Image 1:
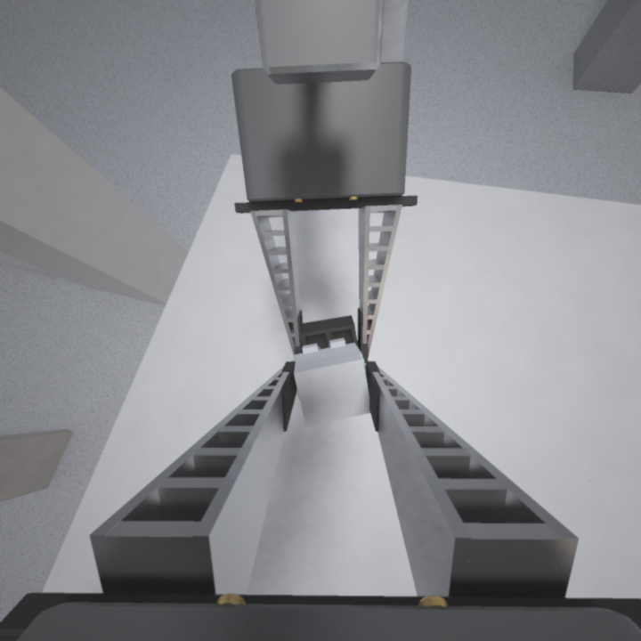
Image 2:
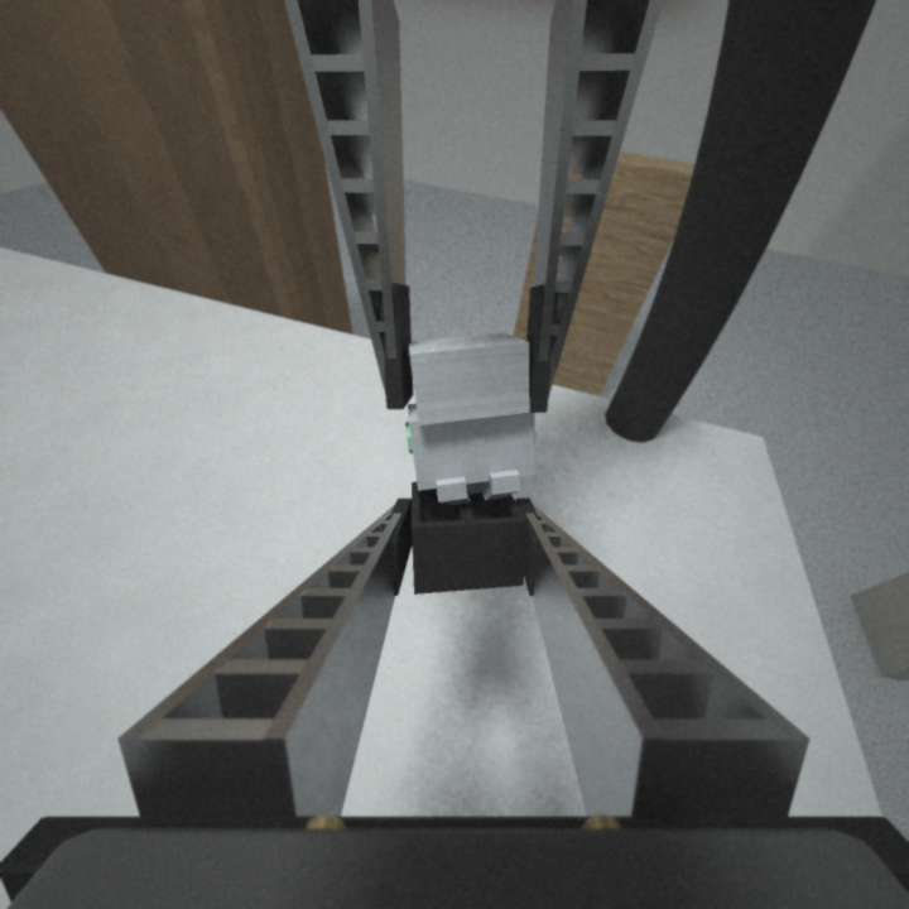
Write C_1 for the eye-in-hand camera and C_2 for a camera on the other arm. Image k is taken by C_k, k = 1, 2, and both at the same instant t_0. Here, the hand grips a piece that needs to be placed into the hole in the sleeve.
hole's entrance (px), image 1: [331, 354]
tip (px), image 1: [326, 359]
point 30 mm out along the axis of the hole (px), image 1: [332, 374]
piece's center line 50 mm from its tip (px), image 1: [332, 388]
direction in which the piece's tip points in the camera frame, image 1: [-0.07, -0.17, 0.98]
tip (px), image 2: [473, 489]
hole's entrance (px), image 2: [463, 498]
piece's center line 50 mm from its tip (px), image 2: [464, 361]
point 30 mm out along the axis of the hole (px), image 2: [463, 423]
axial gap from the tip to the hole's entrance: 2.8 mm
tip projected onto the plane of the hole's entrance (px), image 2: [473, 496]
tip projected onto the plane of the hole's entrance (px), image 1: [326, 357]

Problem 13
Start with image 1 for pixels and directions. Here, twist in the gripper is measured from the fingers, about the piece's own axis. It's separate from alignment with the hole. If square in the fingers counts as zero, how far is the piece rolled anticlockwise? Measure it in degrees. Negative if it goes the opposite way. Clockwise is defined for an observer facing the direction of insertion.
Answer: 10

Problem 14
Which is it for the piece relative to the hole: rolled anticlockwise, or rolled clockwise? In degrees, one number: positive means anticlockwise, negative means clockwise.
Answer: 1

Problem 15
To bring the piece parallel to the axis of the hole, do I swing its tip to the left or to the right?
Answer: right

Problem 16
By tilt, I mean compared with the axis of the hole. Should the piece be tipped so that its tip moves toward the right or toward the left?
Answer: Its tip should move toward the right.

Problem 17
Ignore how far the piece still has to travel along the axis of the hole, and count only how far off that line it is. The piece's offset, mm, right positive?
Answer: -4.1 mm

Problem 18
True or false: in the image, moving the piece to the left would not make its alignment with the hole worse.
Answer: False

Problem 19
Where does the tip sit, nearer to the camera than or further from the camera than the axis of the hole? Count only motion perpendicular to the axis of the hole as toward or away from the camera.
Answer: further

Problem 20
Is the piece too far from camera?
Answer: Yes

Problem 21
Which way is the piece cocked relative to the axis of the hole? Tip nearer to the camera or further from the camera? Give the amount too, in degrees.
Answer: further, 6 degrees
